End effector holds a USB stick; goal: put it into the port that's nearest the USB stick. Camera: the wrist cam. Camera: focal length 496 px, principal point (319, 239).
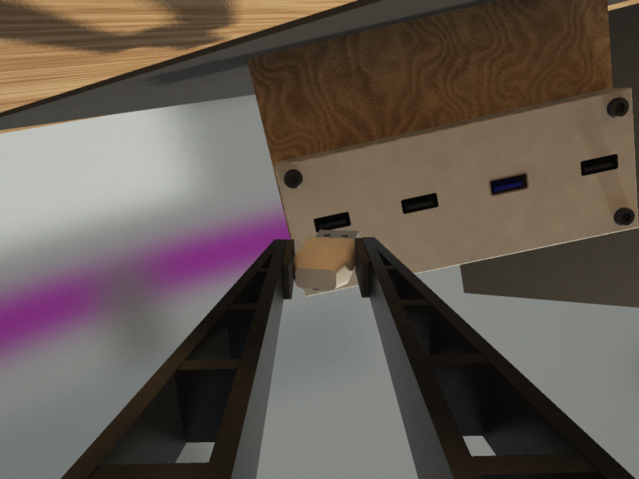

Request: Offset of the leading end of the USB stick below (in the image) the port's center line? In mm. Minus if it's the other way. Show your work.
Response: Tip at (339, 237), port at (332, 222)
Gap along the axis ≈ 25.2 mm
Pushed straight in, it lands at (336, 218)
Its miss has a component of 3.4 px up in the image
Scale that way ≈ 2.75 px/mm
Offset = 3.4 / 2.75 = 1.2 mm
=> -1.2

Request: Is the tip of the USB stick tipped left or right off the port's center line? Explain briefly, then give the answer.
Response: Tip at (339, 237)
30 mm back along its center line: (318, 273)
If it were straight, that would be at (345, 268)
The difference has a component of 26.0 px left
At about 4.04 px/mm, that's 26.0 / 4.04 = 6.4 mm
Its tail end leans asin(6.4 / 30) = 12° that way, so its tip points right
=> Right

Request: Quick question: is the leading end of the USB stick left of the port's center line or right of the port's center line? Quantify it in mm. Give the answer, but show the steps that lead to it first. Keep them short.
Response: Tip at (339, 237), port at (332, 222)
Gap along the axis ≈ 25.2 mm
Pushed straight in, it lands at (336, 218)
Its miss has a component of 3.7 px right
Scale that way ≈ 2.82 px/mm
Offset = 3.7 / 2.82 = 1.3 mm
=> 1.3 mm right

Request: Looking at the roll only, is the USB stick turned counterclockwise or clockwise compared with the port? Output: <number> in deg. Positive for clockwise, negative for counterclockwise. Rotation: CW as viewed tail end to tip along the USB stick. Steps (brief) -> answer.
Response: Across its tip, its midline runs from (320, 236) to (358, 237)
Matched to the port, that would run from (320, 239) to (358, 234)
So it's rolled about 11° clockwise
=> 11

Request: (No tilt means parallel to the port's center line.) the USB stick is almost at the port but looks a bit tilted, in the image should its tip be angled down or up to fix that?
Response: its tip should be angled down.

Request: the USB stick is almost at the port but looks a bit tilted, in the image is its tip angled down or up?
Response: its tip is angled up.
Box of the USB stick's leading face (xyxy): [319, 229, 358, 244]
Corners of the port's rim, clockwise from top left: (313, 218), (348, 211), (351, 225), (316, 233)
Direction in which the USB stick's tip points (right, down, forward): [0.21, -0.30, 0.93]
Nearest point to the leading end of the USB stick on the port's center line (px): (335, 241)
